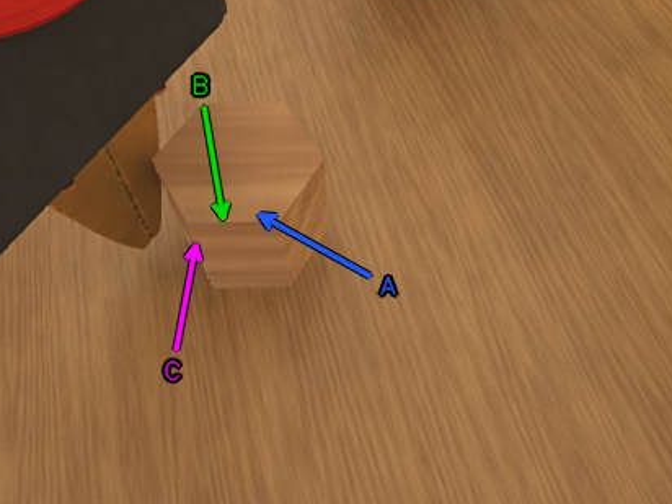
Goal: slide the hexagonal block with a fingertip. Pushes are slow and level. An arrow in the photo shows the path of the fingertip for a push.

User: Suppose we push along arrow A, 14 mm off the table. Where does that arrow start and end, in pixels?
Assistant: From (369, 275) to (260, 215)

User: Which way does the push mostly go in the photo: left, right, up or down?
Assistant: left

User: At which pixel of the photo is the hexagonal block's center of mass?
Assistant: (247, 198)

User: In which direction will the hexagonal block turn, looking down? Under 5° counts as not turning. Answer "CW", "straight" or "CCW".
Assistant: straight
